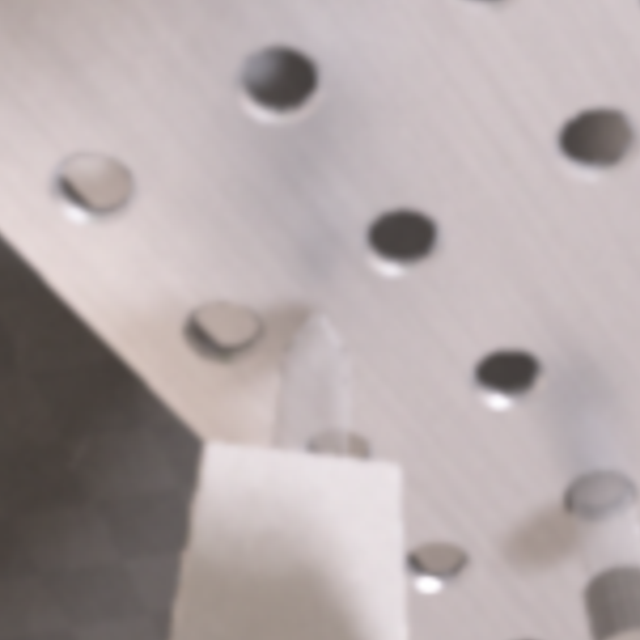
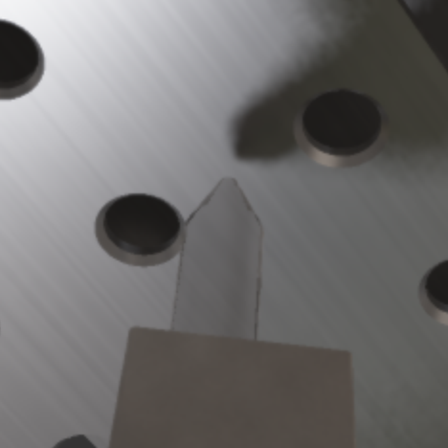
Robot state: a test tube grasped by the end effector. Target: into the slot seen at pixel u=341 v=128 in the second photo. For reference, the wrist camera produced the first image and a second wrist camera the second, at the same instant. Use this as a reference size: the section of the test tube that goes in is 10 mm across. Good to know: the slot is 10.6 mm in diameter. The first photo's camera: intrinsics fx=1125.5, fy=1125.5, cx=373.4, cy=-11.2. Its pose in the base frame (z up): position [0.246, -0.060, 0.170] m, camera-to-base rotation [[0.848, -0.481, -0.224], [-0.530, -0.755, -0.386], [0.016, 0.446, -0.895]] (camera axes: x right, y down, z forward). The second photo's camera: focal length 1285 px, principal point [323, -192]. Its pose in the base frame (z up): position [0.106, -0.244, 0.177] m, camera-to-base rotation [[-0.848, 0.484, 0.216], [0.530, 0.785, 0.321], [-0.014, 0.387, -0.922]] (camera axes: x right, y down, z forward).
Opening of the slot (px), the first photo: [224, 333]
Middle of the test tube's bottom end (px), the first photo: [317, 321]
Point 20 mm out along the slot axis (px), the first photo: [209, 436]
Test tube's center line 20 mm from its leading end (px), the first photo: [311, 424]
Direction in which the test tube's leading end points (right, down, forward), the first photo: [0.00, -0.42, 0.91]
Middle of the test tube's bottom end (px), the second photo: [228, 184]
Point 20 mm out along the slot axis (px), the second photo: [341, 233]
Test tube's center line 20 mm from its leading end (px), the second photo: [217, 301]
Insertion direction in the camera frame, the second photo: [0.01, -0.39, 0.92]
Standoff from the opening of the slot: 4 mm
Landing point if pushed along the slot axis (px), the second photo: [231, 164]
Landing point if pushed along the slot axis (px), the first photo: [318, 302]
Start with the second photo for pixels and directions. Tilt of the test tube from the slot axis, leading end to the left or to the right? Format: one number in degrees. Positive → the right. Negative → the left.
-1
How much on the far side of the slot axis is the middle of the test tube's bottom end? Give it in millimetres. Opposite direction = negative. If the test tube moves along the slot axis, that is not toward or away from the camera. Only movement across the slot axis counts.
+7
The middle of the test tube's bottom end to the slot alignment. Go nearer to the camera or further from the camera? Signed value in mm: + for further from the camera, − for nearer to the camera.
-7
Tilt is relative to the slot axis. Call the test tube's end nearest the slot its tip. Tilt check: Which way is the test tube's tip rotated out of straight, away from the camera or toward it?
The tip is rotated 2° toward the camera.
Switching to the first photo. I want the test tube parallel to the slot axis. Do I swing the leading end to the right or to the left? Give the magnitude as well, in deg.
Left, 1 deg
